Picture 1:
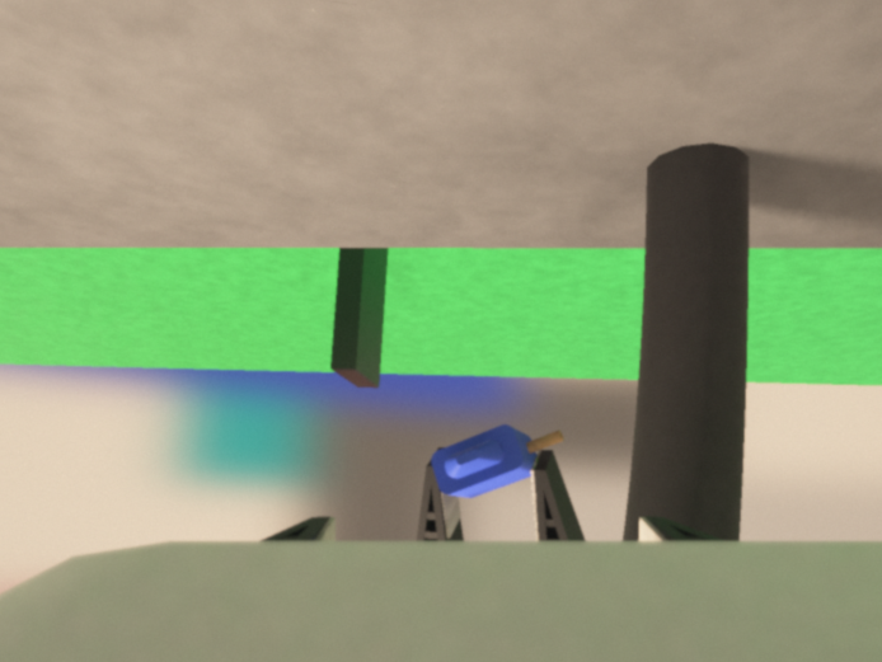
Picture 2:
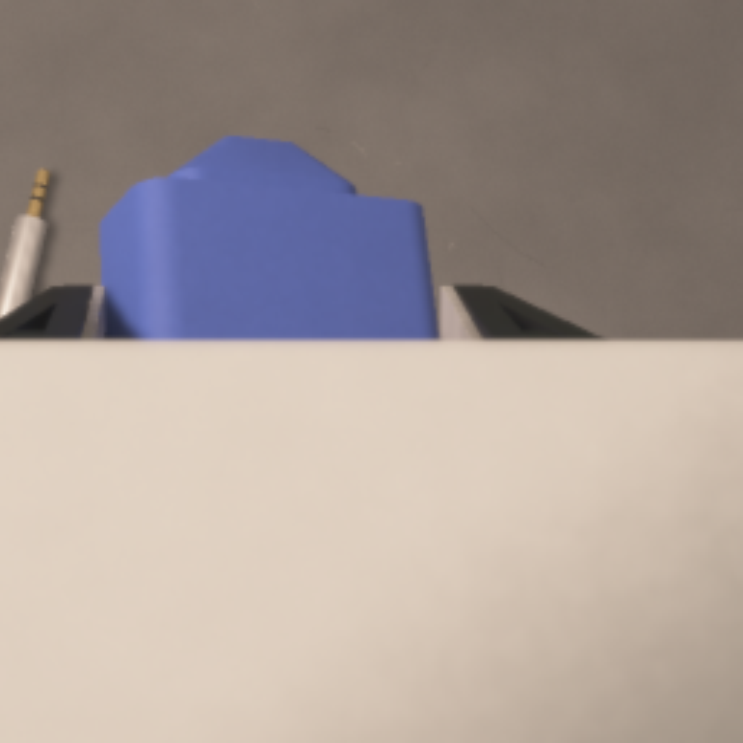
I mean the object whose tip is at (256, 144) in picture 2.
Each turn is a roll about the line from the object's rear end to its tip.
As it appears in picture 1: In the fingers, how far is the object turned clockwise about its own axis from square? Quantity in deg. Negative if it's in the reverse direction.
-22

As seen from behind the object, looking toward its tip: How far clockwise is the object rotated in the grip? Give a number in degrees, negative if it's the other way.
22
